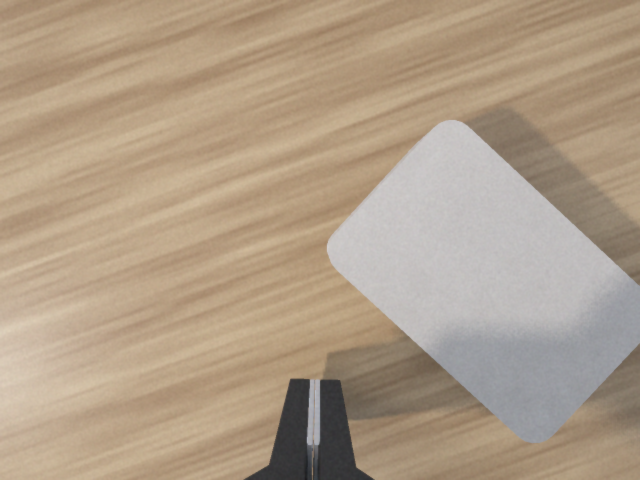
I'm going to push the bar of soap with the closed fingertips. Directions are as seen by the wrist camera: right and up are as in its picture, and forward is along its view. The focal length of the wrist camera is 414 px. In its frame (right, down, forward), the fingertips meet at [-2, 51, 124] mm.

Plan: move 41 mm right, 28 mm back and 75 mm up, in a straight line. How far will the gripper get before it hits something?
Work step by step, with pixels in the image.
Path of the gripper's tip: [314, 410] to [491, 137]
Height above the table: 10 mm to 36 mm
After 27 mm, a finger hits the bar of soap at [384, 311].
Answer: About 27 mm

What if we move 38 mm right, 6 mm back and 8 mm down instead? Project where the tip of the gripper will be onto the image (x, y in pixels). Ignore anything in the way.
[447, 445]
